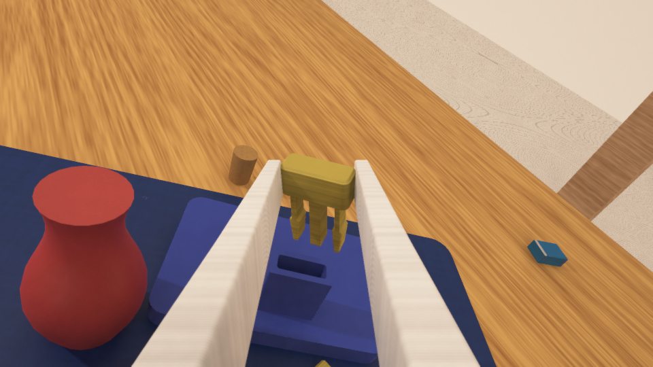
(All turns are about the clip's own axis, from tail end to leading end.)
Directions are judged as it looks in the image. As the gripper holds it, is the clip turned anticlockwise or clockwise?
Clockwise
